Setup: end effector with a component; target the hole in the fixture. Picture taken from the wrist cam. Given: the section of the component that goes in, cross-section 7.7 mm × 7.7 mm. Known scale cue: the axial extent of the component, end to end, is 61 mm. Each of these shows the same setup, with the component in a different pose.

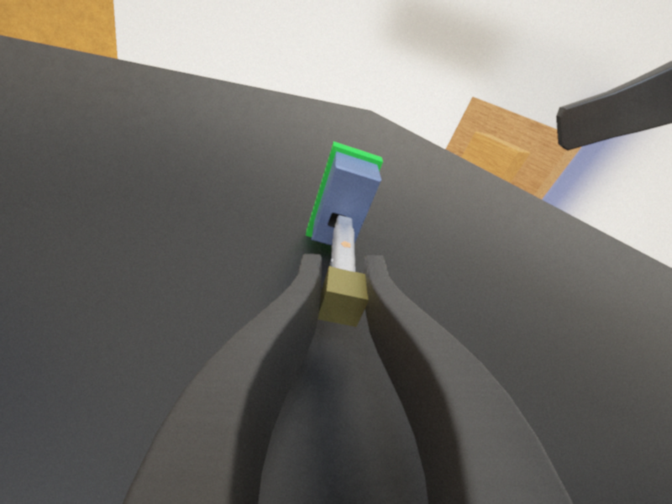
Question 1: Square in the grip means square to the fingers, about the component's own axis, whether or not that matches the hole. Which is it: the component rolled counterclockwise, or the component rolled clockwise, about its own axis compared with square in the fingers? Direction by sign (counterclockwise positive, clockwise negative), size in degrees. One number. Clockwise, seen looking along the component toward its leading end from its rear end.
-15

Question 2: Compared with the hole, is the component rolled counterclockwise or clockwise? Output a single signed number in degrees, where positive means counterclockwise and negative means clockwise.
3
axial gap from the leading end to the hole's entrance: 1.9 mm

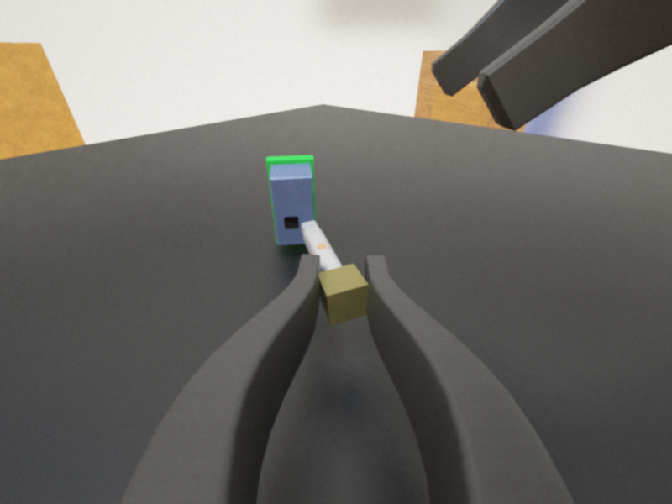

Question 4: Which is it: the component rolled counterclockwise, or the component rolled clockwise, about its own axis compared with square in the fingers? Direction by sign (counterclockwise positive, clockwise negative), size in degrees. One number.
5

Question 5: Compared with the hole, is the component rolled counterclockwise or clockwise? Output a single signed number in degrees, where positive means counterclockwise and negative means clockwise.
4
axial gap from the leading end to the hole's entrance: 24.0 mm

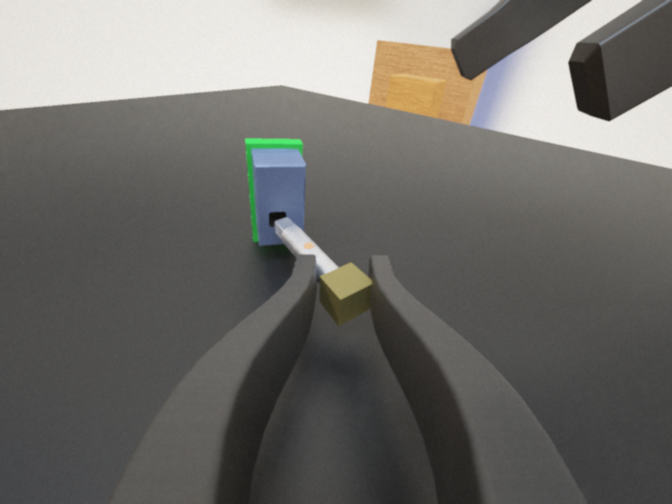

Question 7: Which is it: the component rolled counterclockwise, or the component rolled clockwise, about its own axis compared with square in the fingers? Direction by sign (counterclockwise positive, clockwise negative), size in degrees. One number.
-2

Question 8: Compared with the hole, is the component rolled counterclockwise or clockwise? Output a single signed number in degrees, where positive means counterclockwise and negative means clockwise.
5
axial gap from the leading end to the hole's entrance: 4.0 mm
